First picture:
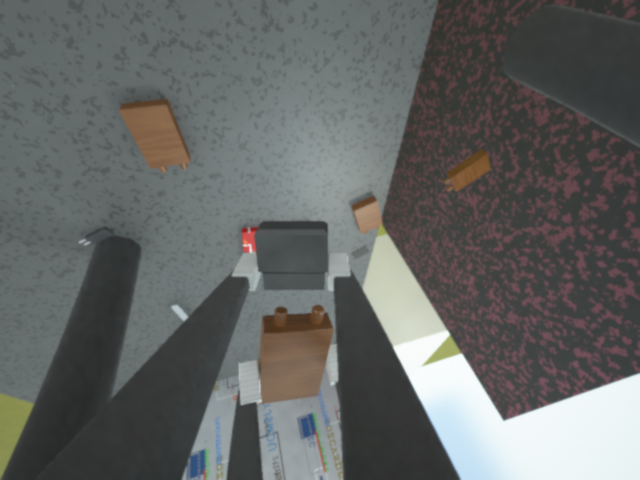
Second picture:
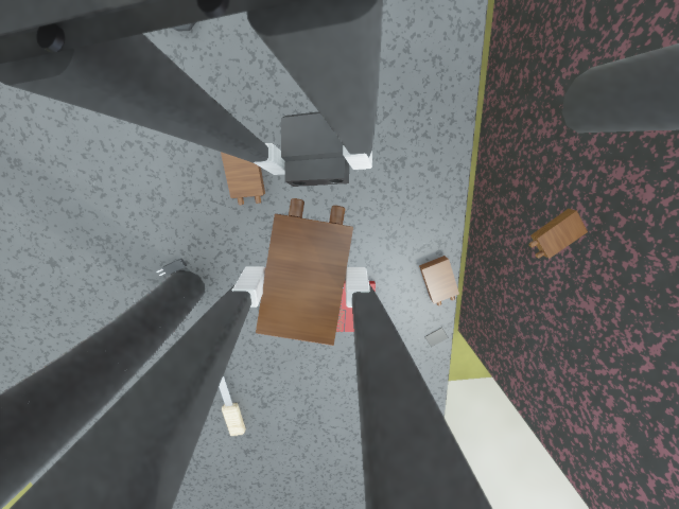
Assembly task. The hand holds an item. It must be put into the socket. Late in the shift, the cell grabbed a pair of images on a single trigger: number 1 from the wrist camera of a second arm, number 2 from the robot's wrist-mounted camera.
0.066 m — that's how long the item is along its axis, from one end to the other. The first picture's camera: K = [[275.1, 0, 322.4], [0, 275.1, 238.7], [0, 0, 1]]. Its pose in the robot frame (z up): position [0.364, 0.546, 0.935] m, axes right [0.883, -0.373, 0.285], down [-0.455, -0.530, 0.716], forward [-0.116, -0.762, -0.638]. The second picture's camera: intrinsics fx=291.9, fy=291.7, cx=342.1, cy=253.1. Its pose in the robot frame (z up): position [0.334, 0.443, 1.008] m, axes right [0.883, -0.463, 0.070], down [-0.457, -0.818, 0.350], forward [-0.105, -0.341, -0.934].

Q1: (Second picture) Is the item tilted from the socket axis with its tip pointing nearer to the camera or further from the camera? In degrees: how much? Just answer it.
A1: nearer, 3°

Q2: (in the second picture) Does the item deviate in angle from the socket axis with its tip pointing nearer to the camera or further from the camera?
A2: nearer

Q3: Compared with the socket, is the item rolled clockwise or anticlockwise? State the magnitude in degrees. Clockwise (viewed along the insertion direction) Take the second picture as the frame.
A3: clockwise, 15°

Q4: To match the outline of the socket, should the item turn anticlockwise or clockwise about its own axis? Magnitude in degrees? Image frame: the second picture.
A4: anticlockwise, 15°

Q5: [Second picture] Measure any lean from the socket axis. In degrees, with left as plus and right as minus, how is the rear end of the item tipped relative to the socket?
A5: +9°

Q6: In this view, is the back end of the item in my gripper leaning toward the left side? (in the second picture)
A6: Yes

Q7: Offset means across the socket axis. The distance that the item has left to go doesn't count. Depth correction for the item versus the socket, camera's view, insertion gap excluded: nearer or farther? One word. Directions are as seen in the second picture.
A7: farther

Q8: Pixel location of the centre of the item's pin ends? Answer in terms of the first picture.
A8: (300, 309)

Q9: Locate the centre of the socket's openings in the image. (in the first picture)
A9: (295, 284)

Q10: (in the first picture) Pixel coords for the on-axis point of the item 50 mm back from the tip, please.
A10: (289, 373)

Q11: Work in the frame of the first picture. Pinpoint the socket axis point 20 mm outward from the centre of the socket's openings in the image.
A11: (296, 313)

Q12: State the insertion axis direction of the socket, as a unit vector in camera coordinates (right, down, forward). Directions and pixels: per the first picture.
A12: [0.00, -0.90, -0.43]

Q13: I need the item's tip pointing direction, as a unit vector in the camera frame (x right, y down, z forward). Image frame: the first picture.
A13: [0.16, -0.89, -0.43]

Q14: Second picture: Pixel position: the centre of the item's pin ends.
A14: (318, 202)

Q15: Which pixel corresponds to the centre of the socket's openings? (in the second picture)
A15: (317, 182)

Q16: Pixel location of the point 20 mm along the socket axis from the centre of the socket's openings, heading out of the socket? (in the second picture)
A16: (317, 221)

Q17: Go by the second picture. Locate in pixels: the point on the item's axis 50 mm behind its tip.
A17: (301, 303)

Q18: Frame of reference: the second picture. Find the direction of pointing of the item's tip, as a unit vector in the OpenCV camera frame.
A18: [0.16, -0.99, -0.02]

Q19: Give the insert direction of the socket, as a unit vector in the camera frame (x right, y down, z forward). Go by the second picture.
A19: [0.01, -1.00, 0.02]

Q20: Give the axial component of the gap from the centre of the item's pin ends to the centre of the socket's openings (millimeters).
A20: 12 mm

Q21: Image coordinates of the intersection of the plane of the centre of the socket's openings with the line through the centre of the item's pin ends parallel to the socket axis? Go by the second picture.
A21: (318, 179)

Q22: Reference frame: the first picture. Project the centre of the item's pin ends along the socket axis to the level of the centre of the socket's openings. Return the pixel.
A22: (299, 290)
